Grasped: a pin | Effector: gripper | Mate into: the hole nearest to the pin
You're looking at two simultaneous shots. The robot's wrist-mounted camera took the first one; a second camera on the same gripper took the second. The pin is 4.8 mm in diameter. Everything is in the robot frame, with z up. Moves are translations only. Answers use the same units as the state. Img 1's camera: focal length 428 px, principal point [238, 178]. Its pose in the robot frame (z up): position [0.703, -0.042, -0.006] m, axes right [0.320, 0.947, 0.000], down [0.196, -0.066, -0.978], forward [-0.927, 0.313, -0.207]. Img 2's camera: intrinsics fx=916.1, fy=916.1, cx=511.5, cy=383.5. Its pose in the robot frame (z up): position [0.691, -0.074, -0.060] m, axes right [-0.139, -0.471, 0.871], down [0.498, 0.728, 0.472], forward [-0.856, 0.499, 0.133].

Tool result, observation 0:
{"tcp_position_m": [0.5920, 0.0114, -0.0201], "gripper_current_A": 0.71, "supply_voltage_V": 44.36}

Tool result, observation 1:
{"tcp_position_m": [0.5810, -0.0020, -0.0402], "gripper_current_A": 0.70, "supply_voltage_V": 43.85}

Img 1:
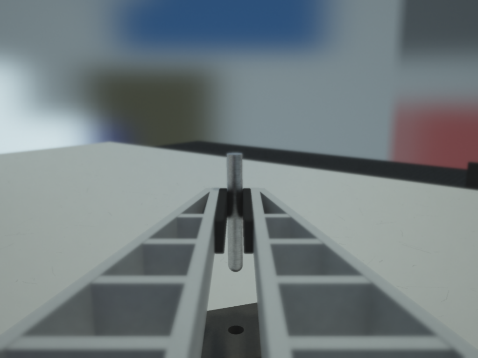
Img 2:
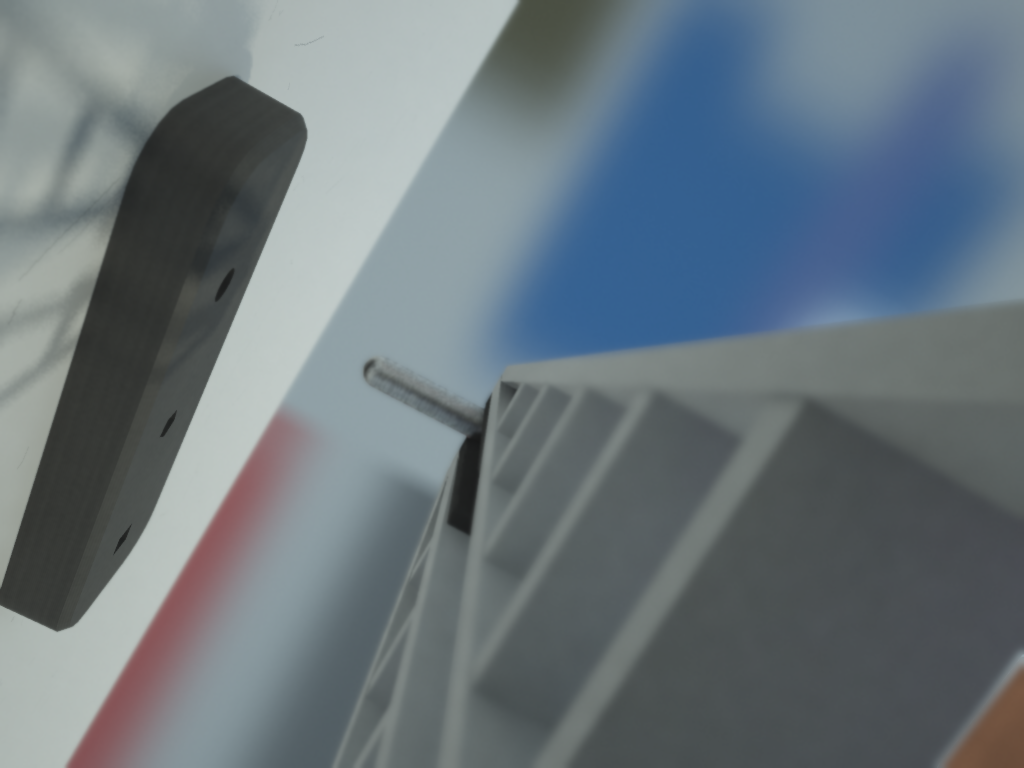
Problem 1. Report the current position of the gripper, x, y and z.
[0.5810, -0.0020, -0.0402]

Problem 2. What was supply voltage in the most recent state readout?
43.85 V

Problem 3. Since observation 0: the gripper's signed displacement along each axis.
[-0.0110, -0.0134, -0.0201]

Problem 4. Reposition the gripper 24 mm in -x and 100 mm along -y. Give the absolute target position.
[0.5570, -0.1020, -0.0402]
